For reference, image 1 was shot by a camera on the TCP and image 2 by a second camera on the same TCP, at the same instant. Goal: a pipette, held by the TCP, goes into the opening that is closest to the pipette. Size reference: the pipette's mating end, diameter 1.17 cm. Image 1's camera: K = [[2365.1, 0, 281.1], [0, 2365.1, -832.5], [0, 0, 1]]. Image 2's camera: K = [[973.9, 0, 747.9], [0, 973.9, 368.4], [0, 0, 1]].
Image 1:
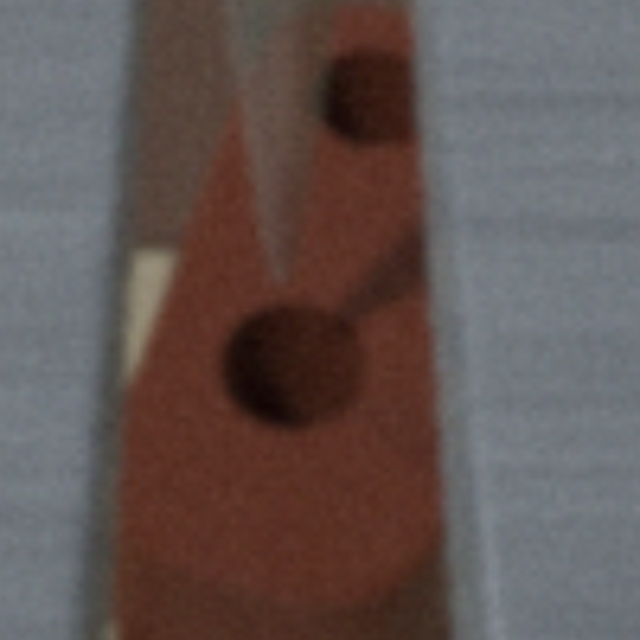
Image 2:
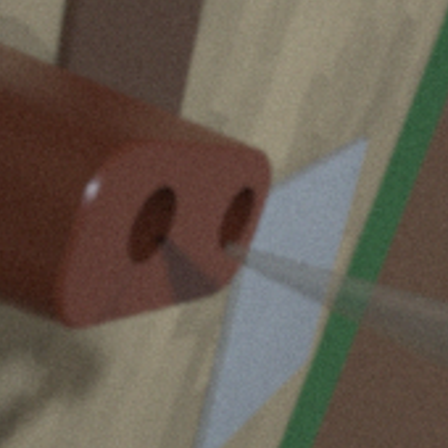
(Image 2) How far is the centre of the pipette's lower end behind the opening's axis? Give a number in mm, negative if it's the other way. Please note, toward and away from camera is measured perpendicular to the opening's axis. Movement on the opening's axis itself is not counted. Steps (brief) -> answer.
Image 2: tip at (227, 249), opening at (153, 225)
Image 1: tip at (281, 274), opening at (292, 364)
Let g be the gap along the axis, d the offset away from image 2's camera, and s the offset downward in image 2
s ≈ -0.8 mm
In image 2 it looks 11.1 mm out along the axis: 0.93 g + 0.38 d = 11.1
In image 1 it looks -1.1 mm across the axis (right is positive): 0.45 d + 0.89 s = -1.1
Solving: g = 12.3 mm, d = -0.9 mm
So: -0.9
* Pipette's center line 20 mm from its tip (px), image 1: (281, 112)
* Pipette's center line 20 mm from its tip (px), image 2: (345, 294)
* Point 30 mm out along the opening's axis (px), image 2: (331, 294)
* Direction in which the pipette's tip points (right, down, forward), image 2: [-0.91, -0.37, -0.17]
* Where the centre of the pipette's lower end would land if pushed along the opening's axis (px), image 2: (152, 220)
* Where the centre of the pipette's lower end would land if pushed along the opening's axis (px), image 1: (281, 368)
